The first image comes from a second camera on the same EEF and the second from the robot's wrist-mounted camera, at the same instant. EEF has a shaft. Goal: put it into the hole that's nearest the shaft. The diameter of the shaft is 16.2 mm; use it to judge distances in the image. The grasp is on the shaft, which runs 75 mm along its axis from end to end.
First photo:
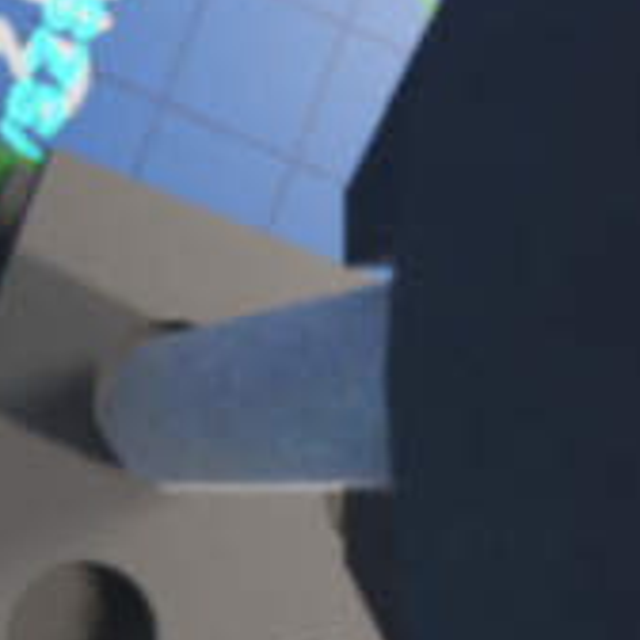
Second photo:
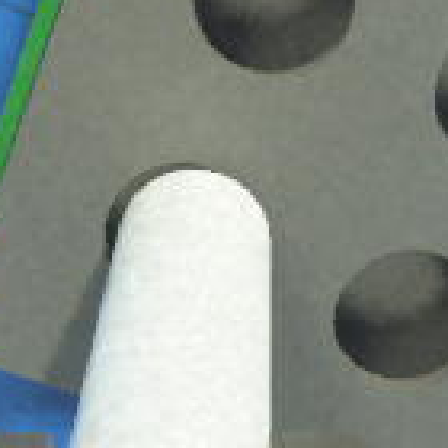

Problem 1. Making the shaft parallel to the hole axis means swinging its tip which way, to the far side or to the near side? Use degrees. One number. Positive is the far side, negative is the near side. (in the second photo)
0
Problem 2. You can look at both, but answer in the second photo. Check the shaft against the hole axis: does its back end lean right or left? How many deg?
left, 3°
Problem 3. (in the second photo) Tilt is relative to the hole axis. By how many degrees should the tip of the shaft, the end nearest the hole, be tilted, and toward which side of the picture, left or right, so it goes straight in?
3° to the left
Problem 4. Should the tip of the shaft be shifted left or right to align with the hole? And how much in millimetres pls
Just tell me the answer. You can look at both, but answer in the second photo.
left, 1 mm
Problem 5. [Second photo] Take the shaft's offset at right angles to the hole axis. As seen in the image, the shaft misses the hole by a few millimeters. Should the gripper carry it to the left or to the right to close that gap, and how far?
To the left, 1 mm
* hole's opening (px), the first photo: (170, 397)
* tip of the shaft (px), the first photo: (178, 411)
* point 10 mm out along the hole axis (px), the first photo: (200, 398)
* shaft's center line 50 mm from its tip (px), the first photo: (364, 389)
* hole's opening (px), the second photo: (180, 238)
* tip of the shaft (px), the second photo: (193, 244)
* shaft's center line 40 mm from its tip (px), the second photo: (177, 389)
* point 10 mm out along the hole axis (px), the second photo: (180, 268)
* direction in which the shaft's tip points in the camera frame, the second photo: [0.05, -0.46, 0.89]
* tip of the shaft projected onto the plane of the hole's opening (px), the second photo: (193, 237)
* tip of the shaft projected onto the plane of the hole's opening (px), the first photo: (171, 411)
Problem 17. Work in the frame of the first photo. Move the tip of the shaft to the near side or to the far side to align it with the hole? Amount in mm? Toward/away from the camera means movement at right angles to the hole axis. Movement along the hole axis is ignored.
0 mm
